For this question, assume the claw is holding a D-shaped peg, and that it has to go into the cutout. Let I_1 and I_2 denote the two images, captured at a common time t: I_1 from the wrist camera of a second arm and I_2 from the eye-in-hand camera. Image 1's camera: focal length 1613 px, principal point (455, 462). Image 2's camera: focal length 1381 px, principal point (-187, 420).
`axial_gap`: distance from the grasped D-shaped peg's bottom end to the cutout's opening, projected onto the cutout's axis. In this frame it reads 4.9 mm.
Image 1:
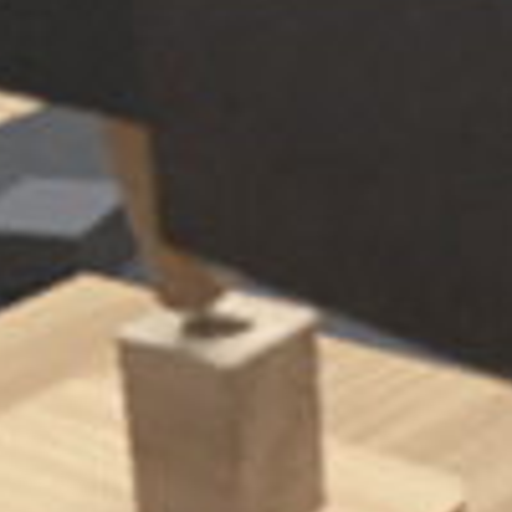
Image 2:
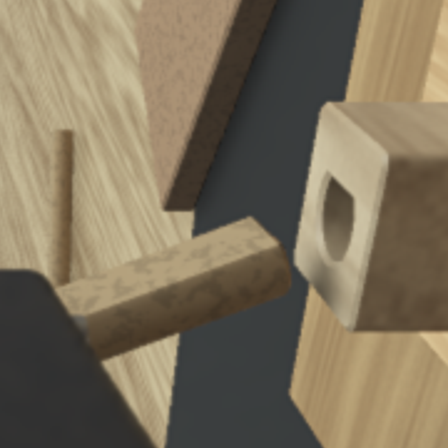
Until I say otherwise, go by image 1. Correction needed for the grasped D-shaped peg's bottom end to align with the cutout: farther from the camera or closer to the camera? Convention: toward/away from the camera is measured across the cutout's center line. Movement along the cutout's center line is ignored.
Farther
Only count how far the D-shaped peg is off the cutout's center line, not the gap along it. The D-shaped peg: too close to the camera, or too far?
Too close
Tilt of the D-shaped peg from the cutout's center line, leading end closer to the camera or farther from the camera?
Farther
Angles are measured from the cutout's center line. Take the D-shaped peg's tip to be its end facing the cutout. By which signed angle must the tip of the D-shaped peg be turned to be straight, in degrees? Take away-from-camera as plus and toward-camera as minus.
-19°
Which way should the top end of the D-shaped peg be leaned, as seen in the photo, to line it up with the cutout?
Right
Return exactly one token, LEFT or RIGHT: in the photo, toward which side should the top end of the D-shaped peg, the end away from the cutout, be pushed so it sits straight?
RIGHT
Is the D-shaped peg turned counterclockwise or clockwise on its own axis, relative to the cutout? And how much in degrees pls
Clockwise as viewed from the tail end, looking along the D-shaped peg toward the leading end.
1° clockwise
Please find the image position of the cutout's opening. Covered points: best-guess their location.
(216, 322)
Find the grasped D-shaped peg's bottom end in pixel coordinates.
(193, 290)
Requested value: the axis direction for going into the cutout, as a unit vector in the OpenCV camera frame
[0.01, 0.88, 0.48]
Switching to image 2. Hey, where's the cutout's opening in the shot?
(334, 214)
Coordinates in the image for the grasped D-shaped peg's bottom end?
(273, 251)
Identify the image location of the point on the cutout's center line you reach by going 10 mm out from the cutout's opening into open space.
(221, 214)
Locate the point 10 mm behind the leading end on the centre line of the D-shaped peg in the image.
(166, 290)
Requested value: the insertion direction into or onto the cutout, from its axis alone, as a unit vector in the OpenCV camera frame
[1.00, 0.00, 0.00]
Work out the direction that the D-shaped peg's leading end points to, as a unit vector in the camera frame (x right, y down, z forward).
[0.94, -0.34, -0.09]
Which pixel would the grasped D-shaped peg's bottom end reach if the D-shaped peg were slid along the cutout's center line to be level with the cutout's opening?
(328, 251)
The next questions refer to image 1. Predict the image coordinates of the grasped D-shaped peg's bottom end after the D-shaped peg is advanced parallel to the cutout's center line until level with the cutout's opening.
(197, 333)
